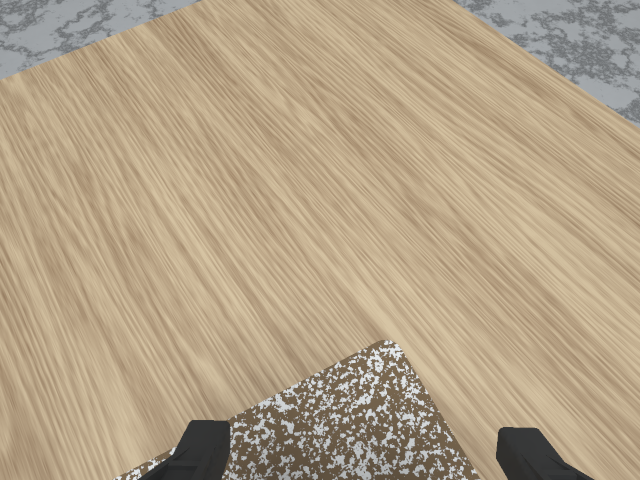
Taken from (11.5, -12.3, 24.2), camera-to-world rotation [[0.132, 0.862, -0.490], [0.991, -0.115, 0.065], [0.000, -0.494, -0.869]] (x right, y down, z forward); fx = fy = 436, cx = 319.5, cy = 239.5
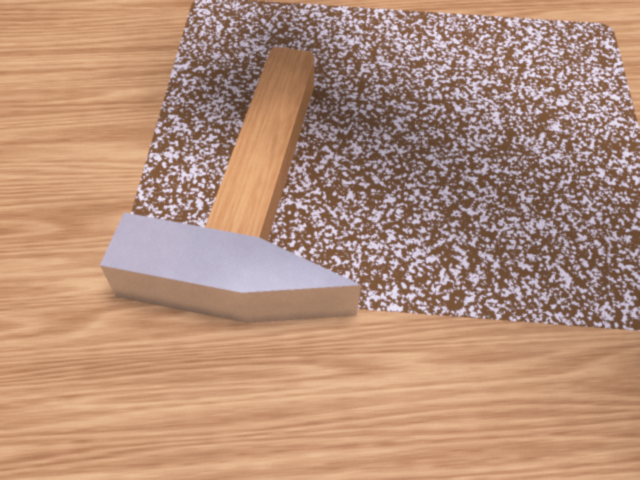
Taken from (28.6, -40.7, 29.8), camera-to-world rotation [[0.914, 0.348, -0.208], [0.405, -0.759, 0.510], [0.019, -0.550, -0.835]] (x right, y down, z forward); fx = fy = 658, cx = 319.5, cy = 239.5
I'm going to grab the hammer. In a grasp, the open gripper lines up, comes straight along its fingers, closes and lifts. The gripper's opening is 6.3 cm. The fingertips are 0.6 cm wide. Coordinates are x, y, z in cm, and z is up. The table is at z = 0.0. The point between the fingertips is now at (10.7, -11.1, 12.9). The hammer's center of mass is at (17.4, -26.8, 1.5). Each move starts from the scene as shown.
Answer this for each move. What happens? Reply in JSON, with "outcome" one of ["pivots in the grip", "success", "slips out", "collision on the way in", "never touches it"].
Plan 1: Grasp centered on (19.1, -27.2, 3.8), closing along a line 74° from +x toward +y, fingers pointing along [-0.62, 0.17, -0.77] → {"outcome": "never touches it"}
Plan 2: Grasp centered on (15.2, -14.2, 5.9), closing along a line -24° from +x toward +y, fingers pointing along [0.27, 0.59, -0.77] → {"outcome": "never touches it"}
